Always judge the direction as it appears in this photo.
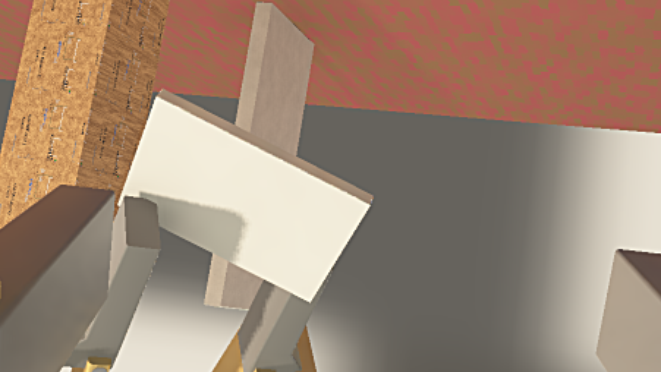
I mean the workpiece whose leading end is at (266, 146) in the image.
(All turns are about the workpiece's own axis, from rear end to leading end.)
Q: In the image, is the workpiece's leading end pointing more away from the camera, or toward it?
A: Toward

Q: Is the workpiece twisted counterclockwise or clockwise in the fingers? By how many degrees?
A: 26.8° clockwise
